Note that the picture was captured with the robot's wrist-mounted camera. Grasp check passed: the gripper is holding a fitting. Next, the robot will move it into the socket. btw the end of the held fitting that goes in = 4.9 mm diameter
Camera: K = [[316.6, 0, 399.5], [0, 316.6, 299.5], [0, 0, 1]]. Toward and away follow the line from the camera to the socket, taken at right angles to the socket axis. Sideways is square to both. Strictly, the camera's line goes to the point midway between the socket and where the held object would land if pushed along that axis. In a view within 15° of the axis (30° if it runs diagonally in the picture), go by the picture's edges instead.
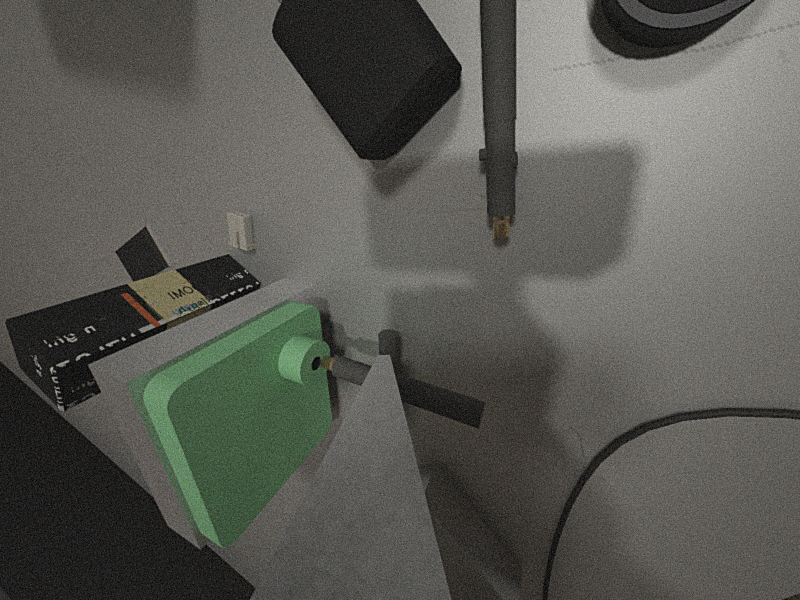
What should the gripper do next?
Move the fitting 2 mm down in the image and 2 mm toward the camera. Then slide it straight in.
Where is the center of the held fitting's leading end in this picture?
[324, 361]
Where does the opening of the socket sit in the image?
[316, 363]
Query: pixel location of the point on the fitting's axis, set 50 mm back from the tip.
[446, 402]
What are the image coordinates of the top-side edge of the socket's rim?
[318, 356]
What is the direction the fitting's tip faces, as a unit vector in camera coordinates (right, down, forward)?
[-0.90, -0.20, 0.38]
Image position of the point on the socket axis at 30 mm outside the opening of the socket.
[384, 385]
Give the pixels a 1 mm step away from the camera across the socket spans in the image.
1.5
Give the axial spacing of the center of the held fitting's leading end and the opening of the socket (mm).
2 mm
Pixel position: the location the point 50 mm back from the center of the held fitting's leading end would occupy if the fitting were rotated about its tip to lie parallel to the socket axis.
[446, 399]
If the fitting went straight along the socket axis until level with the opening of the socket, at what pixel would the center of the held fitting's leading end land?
[320, 360]
